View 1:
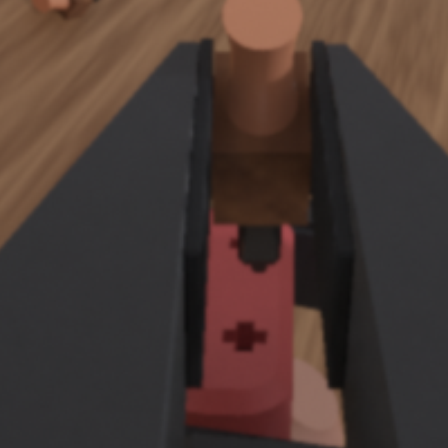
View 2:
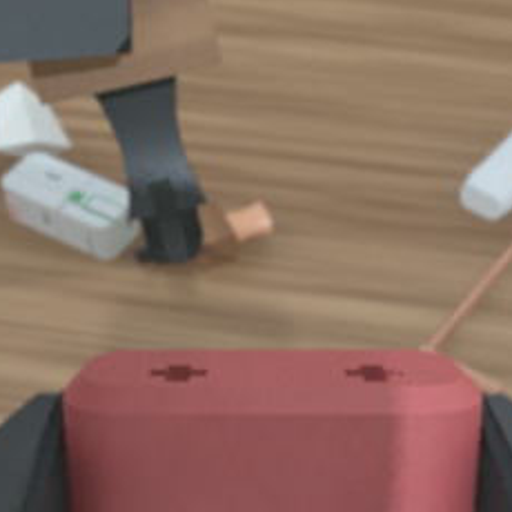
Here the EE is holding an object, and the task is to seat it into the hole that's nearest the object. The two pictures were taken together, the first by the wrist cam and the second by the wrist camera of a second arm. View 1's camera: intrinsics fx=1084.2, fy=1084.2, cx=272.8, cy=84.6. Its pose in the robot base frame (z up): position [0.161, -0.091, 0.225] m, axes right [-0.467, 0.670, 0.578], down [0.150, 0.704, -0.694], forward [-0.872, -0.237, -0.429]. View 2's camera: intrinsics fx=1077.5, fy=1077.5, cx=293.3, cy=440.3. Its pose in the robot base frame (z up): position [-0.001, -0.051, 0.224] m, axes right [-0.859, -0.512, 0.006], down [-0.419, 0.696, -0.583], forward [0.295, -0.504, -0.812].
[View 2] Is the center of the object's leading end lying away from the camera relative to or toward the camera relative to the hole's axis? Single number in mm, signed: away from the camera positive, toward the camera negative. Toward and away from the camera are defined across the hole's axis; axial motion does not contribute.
-1.7
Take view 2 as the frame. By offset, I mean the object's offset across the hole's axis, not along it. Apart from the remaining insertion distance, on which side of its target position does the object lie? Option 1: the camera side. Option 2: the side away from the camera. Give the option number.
1
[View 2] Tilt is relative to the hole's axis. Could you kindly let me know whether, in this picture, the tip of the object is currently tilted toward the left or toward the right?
The tip is tilted toward the right.
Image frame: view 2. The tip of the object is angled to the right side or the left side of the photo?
It is angled to the right side.
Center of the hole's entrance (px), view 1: [244, 336]
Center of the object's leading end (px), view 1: [259, 261]
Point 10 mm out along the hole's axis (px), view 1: [245, 276]
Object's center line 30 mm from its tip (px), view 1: [261, 85]
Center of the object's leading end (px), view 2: [181, 259]
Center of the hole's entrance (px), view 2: [178, 373]
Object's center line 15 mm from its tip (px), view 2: [139, 99]
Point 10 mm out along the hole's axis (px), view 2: [175, 275]
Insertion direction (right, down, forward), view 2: [-0.01, 0.94, 0.35]
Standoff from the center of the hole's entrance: 11.8 mm
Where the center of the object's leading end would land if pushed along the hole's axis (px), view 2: [183, 377]
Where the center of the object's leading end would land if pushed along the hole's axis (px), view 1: [257, 333]
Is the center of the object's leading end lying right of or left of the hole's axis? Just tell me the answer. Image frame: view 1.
Right
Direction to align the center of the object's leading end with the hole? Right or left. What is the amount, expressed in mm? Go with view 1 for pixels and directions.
Left, 1.7 mm
